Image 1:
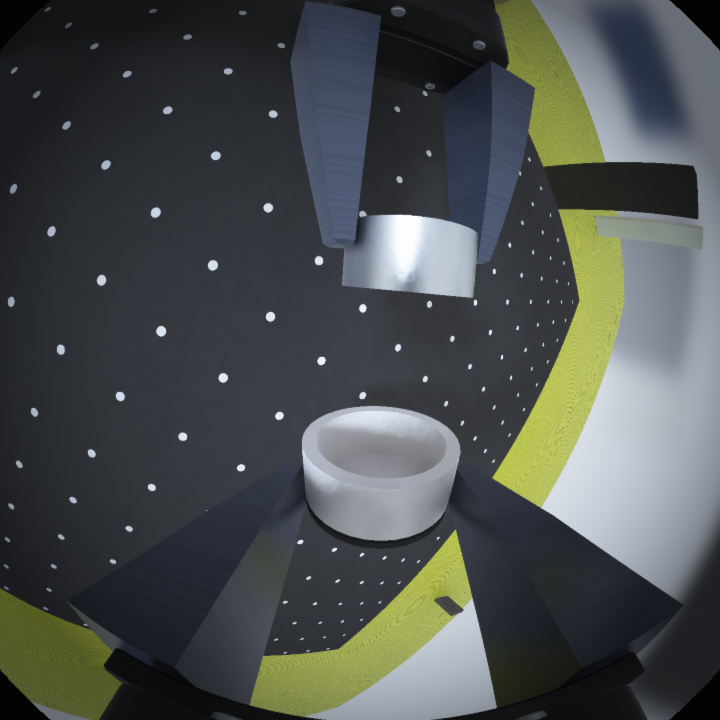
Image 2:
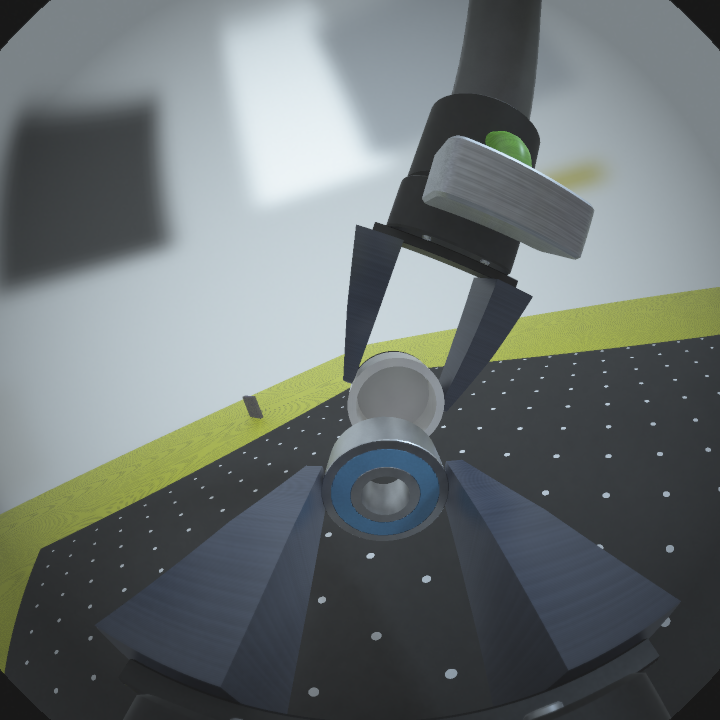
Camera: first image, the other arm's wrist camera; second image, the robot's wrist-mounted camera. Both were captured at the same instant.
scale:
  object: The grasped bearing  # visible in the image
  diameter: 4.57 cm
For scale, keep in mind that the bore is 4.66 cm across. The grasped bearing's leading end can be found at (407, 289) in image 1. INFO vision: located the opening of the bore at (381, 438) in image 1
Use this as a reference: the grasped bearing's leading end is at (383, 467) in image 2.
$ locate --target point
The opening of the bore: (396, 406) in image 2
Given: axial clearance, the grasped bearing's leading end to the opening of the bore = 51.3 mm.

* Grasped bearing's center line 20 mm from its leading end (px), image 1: (411, 233)
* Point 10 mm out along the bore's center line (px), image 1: (383, 413)
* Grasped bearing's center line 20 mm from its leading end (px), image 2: (385, 494)
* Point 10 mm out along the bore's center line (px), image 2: (398, 412)
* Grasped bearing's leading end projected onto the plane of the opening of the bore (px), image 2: (379, 422)
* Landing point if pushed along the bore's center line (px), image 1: (397, 423)
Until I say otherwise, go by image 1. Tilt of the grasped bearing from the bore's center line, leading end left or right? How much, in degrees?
Left, 1 deg
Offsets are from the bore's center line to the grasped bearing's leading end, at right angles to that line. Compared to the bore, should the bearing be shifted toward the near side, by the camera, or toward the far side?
Toward the near side, 13 mm.
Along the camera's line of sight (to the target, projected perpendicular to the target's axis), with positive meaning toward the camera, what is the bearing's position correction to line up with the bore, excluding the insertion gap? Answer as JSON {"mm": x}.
{"mm": 13}
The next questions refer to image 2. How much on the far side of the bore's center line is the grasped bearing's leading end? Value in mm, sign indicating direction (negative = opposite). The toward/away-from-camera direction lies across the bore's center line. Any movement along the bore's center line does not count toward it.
7
